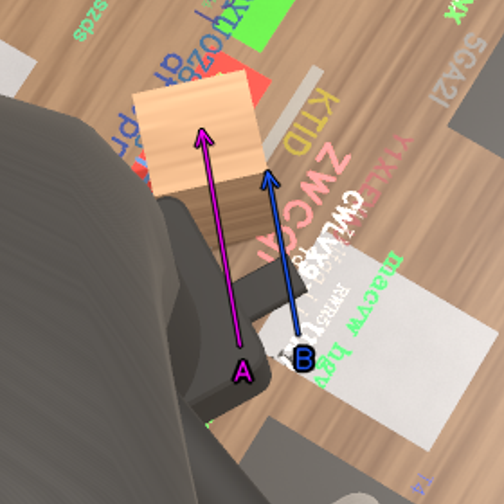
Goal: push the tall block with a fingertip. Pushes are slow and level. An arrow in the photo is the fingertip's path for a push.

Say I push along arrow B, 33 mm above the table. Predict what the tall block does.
It slides, and turns counterclockwise by about 15° (seen from above).

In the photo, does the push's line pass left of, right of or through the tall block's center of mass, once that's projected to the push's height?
Right of it

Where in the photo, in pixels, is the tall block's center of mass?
[210, 167]

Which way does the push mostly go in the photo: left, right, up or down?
up

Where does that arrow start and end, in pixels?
From [298, 334] to [267, 172]
